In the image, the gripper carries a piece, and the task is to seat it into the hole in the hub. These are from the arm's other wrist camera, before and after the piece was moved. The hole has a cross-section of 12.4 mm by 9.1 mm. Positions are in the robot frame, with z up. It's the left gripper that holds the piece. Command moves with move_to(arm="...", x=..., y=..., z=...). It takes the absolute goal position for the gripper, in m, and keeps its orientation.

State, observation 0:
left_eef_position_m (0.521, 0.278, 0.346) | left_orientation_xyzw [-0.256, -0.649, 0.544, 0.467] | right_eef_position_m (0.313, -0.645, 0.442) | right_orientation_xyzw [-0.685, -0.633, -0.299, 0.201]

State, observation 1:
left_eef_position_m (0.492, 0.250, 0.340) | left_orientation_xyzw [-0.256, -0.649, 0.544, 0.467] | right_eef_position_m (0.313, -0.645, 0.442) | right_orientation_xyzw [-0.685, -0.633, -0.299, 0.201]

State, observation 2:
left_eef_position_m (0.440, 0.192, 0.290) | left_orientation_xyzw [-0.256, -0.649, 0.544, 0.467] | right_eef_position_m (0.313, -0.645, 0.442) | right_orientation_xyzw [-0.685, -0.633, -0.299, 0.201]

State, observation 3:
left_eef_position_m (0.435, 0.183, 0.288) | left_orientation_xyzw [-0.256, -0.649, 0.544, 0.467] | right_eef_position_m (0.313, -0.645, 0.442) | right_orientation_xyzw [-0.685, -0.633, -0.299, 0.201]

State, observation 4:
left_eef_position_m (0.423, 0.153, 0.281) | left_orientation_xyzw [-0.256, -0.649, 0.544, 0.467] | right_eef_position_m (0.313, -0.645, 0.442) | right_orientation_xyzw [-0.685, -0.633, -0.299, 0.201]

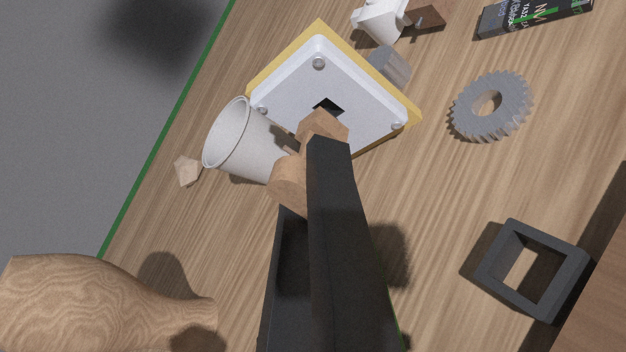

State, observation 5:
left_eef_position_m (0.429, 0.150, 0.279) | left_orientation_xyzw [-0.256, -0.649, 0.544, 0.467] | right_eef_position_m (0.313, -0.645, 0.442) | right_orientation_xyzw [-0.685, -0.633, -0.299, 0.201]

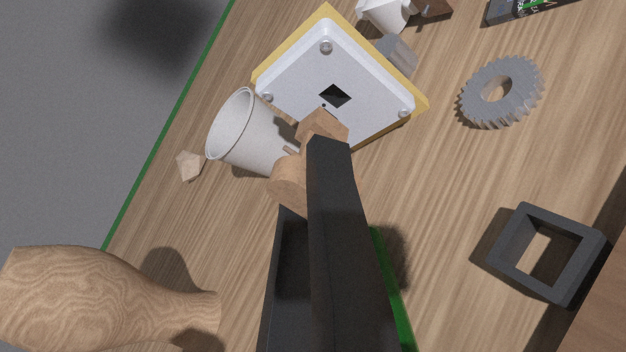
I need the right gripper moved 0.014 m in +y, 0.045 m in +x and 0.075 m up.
move_to(arm="right", x=0.358, y=-0.631, z=0.517)
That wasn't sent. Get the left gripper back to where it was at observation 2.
move_to(arm="left", x=0.440, y=0.192, z=0.290)
